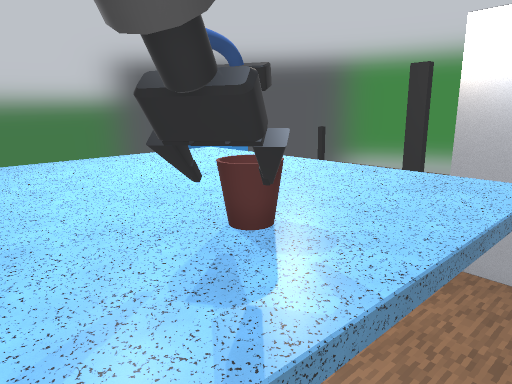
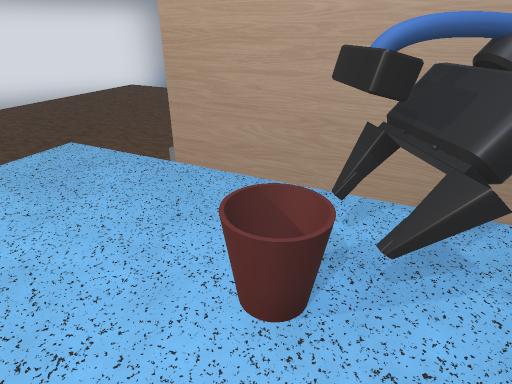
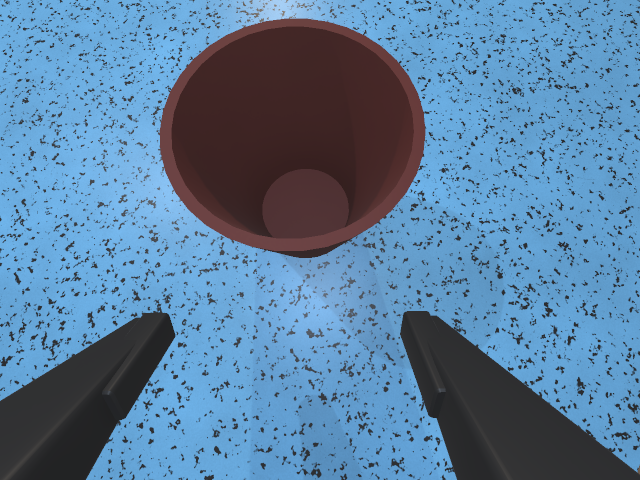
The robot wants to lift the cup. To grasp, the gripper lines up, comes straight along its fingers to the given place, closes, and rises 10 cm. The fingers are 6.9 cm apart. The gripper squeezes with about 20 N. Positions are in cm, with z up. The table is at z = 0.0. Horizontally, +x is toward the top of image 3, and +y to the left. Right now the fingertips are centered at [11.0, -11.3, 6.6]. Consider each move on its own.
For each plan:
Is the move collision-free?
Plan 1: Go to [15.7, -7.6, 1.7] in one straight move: No.
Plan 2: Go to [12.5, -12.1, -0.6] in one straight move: No.
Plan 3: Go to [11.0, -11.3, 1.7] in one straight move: Yes.
